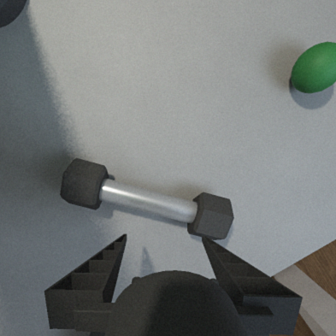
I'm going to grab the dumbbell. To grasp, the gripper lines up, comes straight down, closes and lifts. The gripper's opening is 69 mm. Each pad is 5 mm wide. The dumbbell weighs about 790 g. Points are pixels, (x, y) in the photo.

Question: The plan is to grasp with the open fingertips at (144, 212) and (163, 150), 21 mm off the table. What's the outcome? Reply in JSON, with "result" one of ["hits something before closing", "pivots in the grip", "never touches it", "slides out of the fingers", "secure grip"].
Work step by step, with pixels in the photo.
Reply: Way in: clear.
The fingers overlap it by 12 mm from their tips.
Width at the pads: 23 mm
Once gripped, the pads press on it head-on.
Weight: about 790 g
Center of mass: (148, 201), 1 mm horizontally from the middle of where it's gripped
The pads can hold that.
Answer: {"result": "secure grip"}
